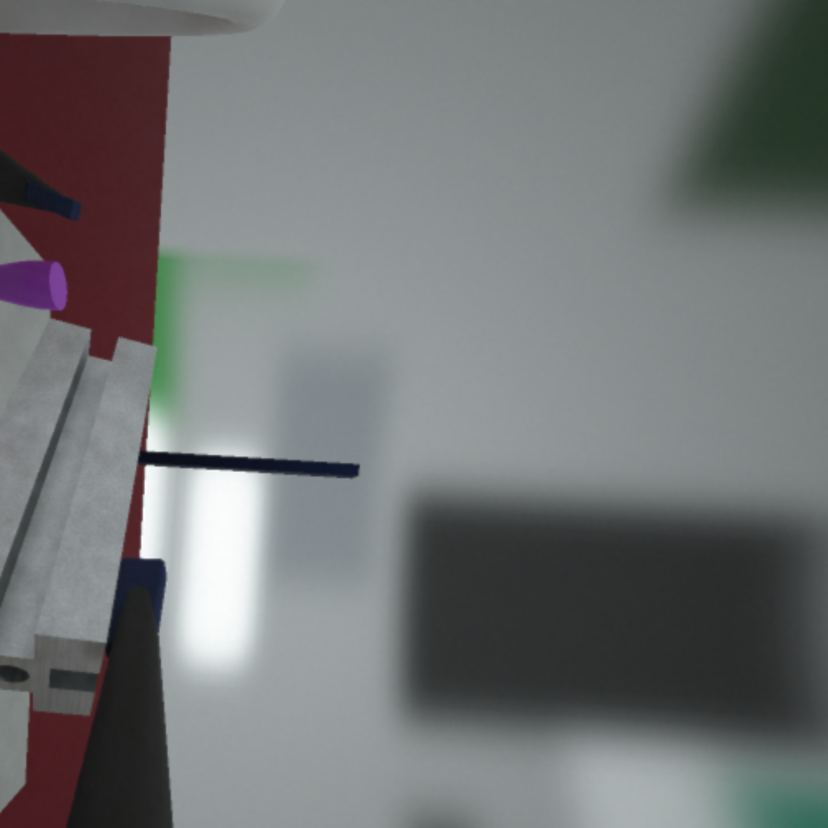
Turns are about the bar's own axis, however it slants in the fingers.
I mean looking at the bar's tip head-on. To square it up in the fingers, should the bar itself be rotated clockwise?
Yes
